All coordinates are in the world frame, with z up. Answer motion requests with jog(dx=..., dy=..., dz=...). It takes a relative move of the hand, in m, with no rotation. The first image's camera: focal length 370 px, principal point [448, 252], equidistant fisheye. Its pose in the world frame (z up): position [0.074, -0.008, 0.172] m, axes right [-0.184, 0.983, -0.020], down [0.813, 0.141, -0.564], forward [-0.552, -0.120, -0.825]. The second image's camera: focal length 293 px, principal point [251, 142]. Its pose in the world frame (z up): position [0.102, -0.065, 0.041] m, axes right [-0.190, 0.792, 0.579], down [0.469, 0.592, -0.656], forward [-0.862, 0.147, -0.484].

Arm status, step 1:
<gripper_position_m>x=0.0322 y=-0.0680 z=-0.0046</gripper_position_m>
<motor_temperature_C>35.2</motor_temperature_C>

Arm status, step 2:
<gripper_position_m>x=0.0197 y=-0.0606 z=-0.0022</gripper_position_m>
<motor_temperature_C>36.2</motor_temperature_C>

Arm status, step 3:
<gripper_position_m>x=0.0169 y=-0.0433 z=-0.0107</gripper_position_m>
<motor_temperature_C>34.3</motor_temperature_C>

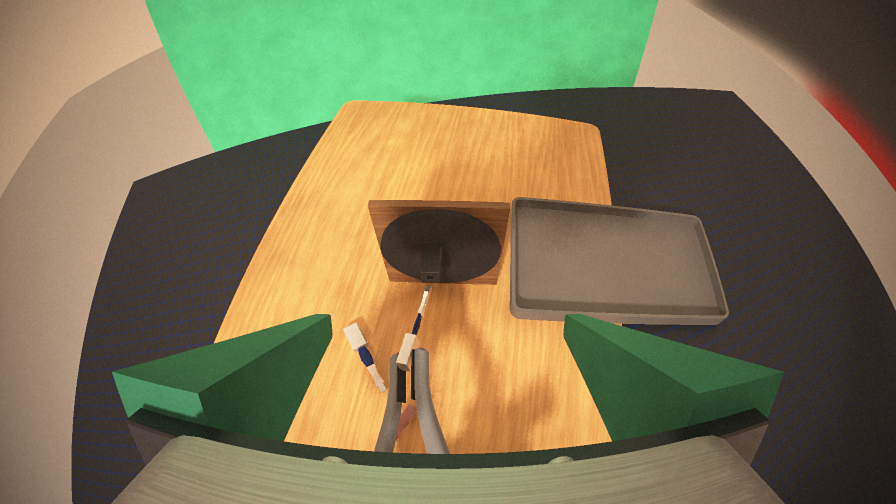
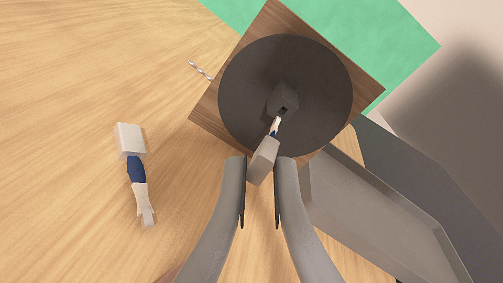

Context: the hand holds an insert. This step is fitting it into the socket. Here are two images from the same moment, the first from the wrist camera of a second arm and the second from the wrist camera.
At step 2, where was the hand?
x=0.0197 y=-0.0606 z=-0.0022
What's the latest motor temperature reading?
34.3 C
